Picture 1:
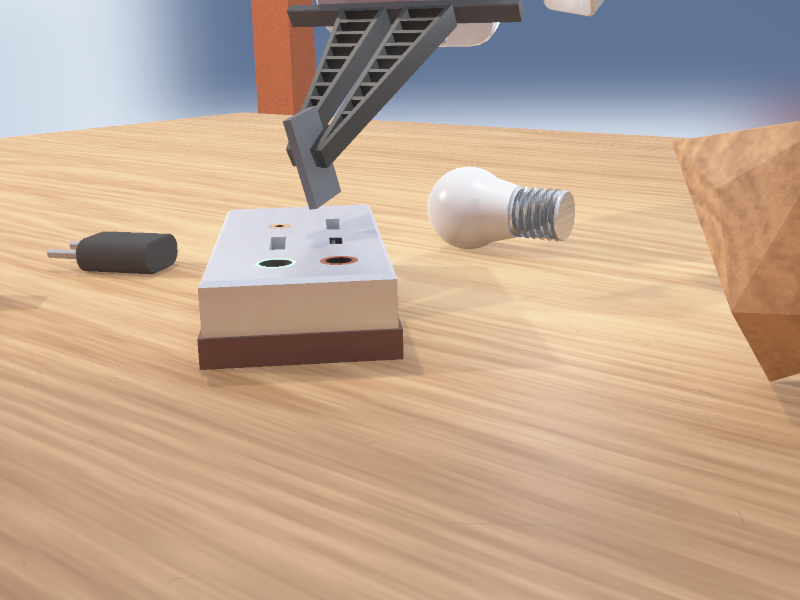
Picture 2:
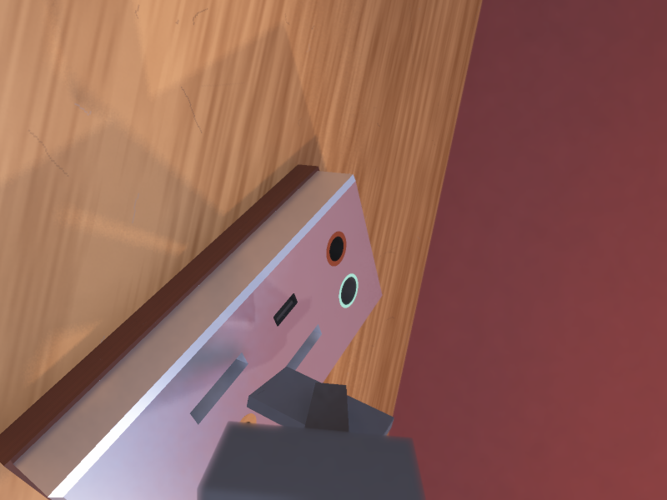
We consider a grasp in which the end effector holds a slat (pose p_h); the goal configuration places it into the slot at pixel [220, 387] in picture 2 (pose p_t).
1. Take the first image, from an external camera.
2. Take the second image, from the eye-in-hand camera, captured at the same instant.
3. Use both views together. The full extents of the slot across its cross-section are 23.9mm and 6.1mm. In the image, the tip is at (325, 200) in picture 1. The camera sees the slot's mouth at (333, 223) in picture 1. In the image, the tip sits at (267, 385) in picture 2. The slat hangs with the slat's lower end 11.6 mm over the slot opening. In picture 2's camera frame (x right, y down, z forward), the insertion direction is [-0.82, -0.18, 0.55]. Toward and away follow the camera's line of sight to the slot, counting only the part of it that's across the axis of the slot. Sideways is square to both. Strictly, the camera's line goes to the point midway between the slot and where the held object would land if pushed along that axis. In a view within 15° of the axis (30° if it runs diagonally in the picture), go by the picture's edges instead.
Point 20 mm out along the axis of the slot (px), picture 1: (331, 177)
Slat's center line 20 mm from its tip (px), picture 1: (312, 155)
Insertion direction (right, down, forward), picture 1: [0.02, 0.96, 0.27]
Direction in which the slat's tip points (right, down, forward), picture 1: [0.26, 0.91, 0.34]
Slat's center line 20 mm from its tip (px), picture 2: (324, 413)
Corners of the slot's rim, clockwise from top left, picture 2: (241, 352), (248, 364), (198, 424), (189, 413)
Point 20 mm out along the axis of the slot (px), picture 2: (269, 410)
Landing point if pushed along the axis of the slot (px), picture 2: (240, 373)
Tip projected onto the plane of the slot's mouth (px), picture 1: (326, 227)

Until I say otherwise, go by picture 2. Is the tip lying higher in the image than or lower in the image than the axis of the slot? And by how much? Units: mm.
6 mm higher

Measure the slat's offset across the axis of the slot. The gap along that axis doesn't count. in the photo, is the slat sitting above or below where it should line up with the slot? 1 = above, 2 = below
1

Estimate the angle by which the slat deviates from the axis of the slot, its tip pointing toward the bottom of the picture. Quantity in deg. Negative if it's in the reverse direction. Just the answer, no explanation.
-2

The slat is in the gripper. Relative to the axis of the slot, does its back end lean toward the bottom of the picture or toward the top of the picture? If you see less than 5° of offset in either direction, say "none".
none

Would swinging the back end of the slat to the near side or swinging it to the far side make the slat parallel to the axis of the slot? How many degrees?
14° to the near side

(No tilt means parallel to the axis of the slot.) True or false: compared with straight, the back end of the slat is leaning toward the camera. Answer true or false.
false

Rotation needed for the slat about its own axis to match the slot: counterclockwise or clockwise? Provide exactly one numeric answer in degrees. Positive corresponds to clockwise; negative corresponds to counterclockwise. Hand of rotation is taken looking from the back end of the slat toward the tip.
-31

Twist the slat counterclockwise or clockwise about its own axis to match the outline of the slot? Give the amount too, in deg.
31° counterclockwise

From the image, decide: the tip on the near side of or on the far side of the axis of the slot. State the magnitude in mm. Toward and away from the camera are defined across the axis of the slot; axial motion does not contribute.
6 mm to the far side

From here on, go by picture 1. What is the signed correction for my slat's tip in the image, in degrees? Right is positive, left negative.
-14°

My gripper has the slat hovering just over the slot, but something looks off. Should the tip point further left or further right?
Further left.
